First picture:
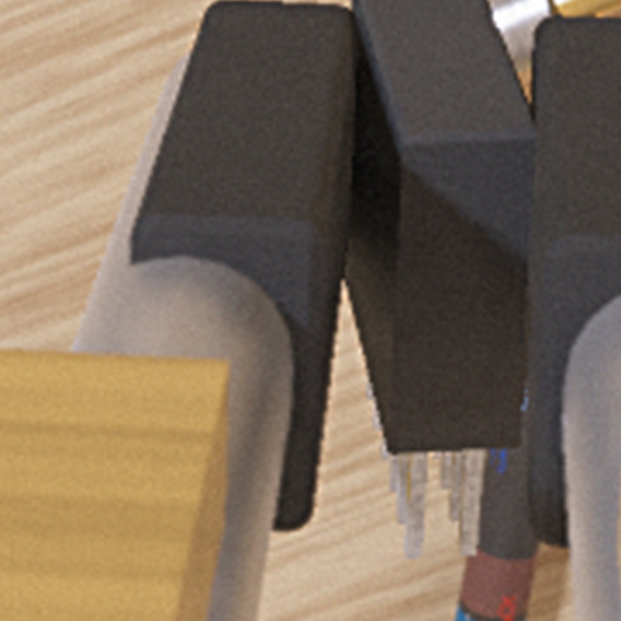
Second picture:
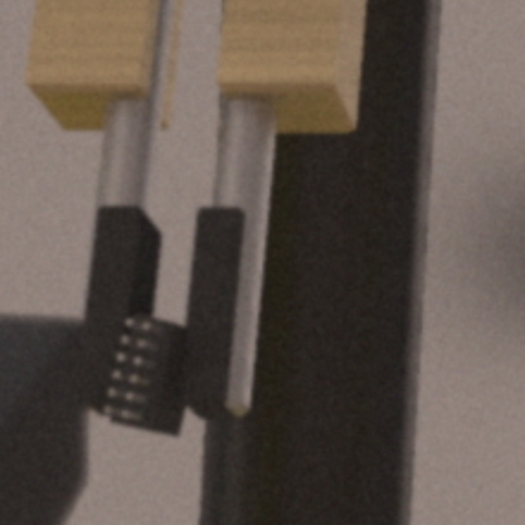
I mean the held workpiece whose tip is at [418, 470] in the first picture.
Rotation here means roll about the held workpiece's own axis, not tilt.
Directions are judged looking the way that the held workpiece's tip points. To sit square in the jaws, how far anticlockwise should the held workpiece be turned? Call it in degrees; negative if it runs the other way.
-11

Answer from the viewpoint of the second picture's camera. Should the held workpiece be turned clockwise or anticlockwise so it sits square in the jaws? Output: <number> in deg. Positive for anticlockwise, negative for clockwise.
11

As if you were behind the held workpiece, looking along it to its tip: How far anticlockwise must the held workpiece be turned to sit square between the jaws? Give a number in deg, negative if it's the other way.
-11

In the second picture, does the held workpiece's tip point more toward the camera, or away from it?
Toward
